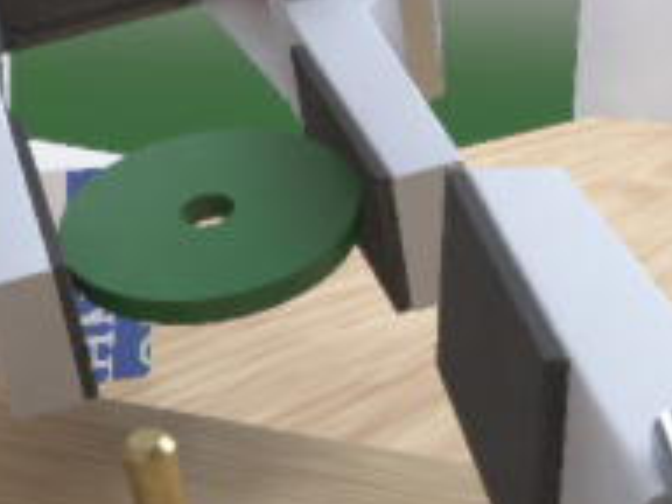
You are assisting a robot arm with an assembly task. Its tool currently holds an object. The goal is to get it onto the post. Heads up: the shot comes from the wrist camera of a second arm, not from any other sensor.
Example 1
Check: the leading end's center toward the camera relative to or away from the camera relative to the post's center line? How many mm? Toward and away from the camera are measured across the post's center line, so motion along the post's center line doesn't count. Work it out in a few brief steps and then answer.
Leading end at (211, 234), post at (145, 439)
Gap along the axis ≈ 3.7 mm
Pushed straight on, it lands at (216, 257)
Its miss has a component of 161.4 px away from the camera
Scale that way ≈ 4.46 px/mm
Offset = 161.4 / 4.46 = 36.2 mm
Answer: 36.2 mm away
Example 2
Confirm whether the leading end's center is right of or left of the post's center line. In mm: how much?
13.7 mm right
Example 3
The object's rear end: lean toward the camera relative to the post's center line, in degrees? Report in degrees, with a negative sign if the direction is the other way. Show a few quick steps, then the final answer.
Leading end at (211, 234)
10 mm back along its center line: (199, 172)
If it were straight, that would be at (198, 171)
The difference has a component of 1.4 px toward the camera
At about 3.75 px/mm, that's 1.4 / 3.75 = 0.4 mm
Its rear end leans asin(0.4 / 10) = 2° that way, so its leading end points away from the camera
Answer: +2
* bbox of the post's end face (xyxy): [127, 427, 162, 450]
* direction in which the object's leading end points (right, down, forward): [0.18, 0.85, 0.50]
